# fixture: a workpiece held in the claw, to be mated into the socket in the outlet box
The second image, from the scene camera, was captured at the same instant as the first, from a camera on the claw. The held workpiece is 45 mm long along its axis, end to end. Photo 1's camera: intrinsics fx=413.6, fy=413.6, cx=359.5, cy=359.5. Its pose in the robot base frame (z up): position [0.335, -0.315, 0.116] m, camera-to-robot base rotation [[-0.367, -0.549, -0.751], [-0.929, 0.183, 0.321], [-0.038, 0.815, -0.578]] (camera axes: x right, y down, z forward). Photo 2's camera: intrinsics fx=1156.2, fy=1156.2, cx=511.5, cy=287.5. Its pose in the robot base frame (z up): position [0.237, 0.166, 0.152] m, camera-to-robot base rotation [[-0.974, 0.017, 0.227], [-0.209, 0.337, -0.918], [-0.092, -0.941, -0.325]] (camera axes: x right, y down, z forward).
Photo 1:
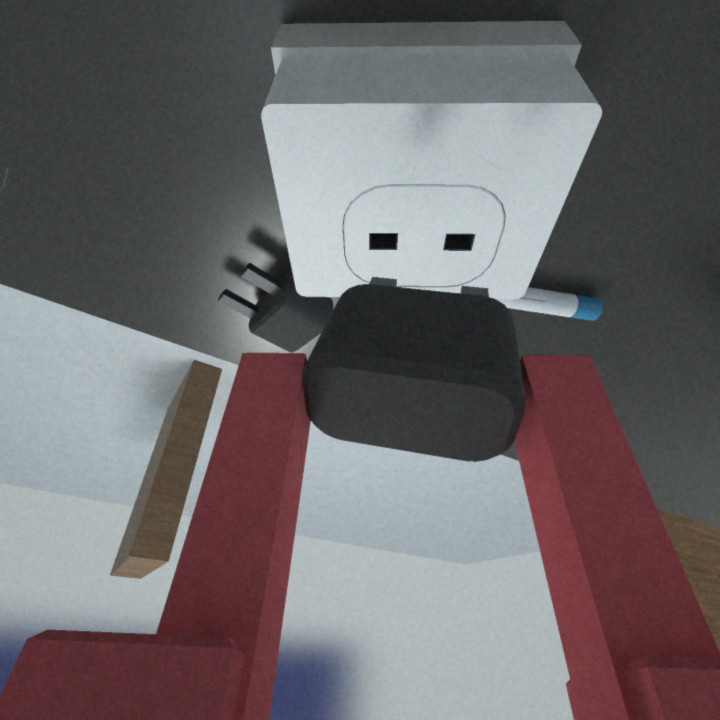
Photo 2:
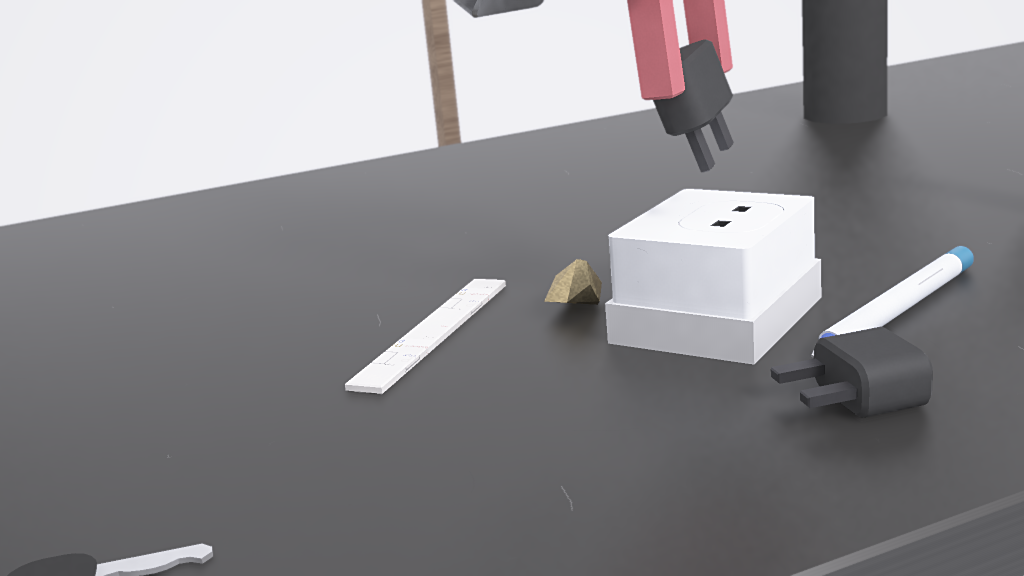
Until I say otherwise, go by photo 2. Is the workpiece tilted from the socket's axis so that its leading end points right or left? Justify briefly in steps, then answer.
Leading end at (718, 158)
30 mm back along its center line: (690, 91)
If it were straight, that would be at (715, 84)
The difference has a component of 24.9 px left
At about 2.54 px/mm, that's 24.9 / 2.54 = 9.8 mm
Its rear end leans asin(9.8 / 30) = 19° that way, so its leading end points right
Final answer: right
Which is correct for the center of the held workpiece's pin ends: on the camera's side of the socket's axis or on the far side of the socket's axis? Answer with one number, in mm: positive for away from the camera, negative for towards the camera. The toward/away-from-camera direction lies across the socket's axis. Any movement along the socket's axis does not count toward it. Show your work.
Photo 2: leading end at (718, 158), socket at (731, 216)
Photo 1: leading end at (428, 288), socket at (421, 242)
Let g be the gap along the axis, d the offset away from photo 2's camera, and s the offset to the right in photo 2
s ≈ -4.6 mm
In photo 2 it looks 23.7 mm out along the axis: 0.96 g + 0.28 d = 23.7
In photo 1 it looks 0.9 mm across the axis (right is positive): 0.97 d + 0.24 s = 0.9
Solving: g = 24.1 mm, d = 2.1 mm
Final answer: +2.1
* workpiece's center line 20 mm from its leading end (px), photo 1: (420, 333)
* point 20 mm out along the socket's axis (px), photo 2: (729, 168)
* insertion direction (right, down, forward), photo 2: [0.09, 0.94, 0.32]
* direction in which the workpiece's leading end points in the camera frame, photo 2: [0.42, 0.86, 0.29]
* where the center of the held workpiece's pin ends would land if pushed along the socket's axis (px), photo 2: (720, 215)
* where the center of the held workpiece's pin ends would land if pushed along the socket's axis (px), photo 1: (423, 227)
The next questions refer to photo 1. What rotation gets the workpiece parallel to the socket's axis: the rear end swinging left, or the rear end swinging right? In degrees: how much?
7° right
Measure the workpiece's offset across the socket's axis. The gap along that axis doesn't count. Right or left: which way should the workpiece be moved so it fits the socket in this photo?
left
